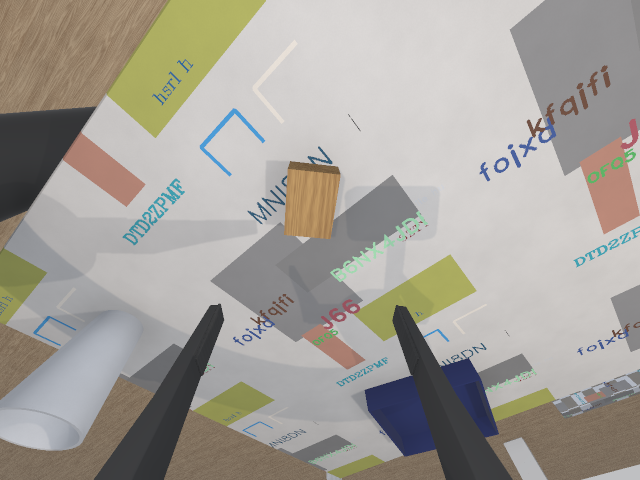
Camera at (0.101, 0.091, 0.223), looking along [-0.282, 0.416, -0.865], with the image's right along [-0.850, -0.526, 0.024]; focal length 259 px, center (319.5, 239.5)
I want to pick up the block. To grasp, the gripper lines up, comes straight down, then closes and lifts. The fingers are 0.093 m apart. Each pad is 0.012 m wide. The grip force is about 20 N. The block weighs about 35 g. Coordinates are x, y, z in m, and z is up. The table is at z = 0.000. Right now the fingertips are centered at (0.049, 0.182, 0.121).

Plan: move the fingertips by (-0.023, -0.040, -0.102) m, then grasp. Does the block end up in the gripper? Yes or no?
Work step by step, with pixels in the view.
Open fingertips: (302, 201) and (411, 204)
Their height above the table: 0.019 m
Way in: a finger hits the block at (301, 210).
Answer: No

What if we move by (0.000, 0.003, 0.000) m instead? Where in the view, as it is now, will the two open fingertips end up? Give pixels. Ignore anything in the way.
(220, 315) and (390, 316)

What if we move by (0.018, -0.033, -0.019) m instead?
(224, 232) and (398, 235)

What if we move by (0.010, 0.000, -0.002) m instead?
(206, 302) and (379, 303)

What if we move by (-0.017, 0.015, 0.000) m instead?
(240, 338) and (399, 338)
